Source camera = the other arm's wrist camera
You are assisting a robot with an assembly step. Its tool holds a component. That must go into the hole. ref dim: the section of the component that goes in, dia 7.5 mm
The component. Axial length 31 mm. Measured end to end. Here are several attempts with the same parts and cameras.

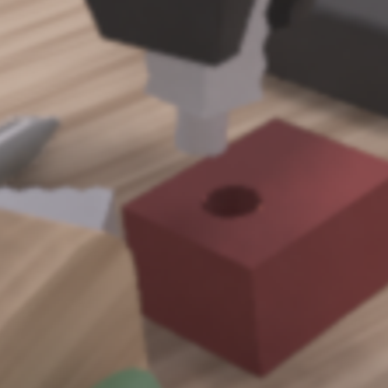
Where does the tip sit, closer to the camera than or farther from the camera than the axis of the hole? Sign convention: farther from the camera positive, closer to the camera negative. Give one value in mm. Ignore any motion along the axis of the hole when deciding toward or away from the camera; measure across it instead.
3.6
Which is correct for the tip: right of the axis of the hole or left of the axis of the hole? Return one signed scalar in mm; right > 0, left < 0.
-3.7
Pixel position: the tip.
(201, 146)
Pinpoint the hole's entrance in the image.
(231, 201)
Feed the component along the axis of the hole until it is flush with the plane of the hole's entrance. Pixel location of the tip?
(205, 190)
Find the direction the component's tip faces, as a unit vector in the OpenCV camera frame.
[-0.09, 0.92, 0.39]
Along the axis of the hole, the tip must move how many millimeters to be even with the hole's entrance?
7.6 mm

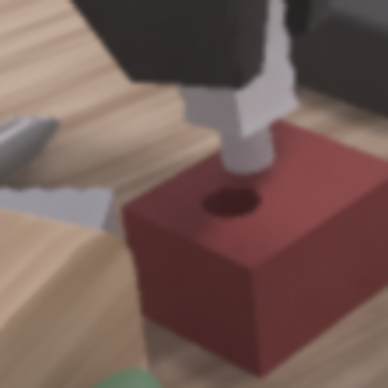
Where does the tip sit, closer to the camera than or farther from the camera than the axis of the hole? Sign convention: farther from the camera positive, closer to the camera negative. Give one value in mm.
6.5
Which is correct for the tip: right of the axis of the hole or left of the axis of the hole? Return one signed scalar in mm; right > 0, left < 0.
3.0
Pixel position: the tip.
(249, 161)
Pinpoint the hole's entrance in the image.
(231, 201)
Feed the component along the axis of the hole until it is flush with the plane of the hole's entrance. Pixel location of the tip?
(250, 176)
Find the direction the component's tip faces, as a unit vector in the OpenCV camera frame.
[0.11, 0.90, 0.43]
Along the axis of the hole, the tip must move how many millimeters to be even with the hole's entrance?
2.6 mm

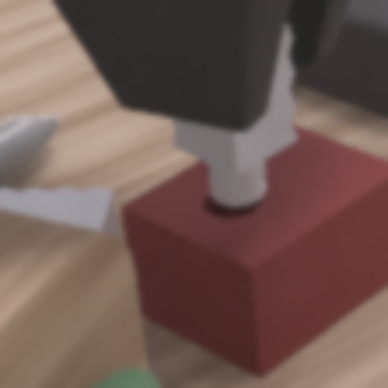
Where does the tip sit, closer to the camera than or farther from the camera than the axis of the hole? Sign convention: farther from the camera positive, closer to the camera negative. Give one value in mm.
-6.1
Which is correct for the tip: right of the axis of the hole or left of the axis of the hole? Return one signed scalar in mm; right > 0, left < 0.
1.1
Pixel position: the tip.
(238, 191)
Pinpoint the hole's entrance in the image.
(231, 201)
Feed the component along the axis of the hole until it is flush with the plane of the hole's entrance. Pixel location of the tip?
(241, 223)
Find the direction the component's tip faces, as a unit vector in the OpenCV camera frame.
[0.01, 0.87, 0.49]
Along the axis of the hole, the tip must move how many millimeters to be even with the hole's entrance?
5.2 mm

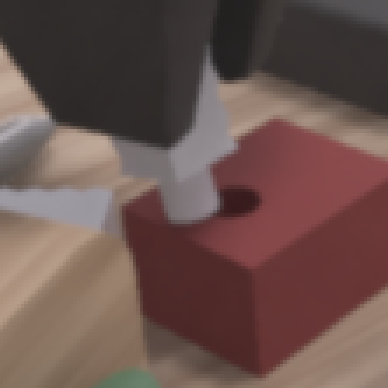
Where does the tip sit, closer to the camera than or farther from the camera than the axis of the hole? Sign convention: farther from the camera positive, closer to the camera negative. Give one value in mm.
-3.4
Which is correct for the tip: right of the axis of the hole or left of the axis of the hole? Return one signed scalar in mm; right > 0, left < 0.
-5.6
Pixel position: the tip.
(193, 211)
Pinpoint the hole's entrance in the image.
(231, 201)
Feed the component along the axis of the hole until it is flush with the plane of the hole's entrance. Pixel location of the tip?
(194, 217)
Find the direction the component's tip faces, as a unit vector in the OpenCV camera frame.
[0.22, 0.91, 0.35]
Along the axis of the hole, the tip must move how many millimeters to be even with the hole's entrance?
1.1 mm

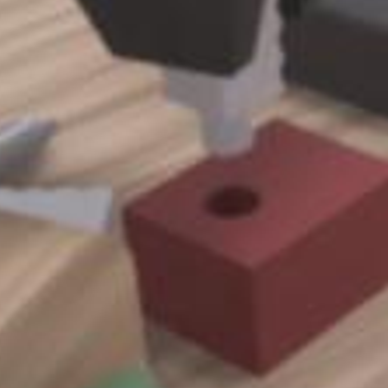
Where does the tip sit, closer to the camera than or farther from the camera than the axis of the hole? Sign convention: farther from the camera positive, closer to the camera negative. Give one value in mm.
0.0
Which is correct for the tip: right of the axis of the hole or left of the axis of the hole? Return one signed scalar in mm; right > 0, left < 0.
0.0
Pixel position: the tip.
(226, 142)
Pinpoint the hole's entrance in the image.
(231, 201)
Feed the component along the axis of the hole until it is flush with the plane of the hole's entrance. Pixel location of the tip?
(231, 201)
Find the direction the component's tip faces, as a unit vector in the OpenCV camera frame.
[0.01, 0.87, 0.49]
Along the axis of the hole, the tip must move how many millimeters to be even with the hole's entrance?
9.8 mm
